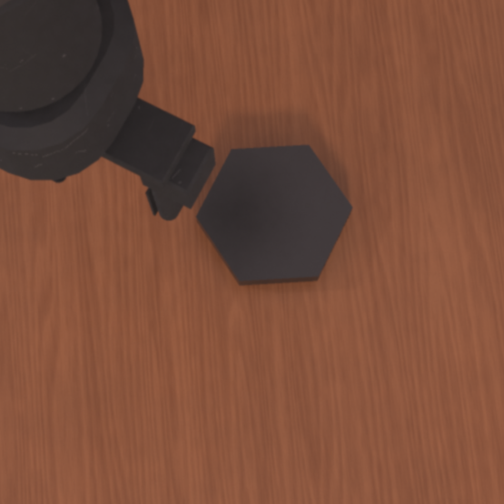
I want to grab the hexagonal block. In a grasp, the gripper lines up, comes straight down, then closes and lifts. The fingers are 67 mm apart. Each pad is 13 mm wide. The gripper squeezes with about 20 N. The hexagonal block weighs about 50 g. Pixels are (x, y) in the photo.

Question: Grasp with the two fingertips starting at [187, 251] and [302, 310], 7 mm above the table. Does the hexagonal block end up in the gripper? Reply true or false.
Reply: false
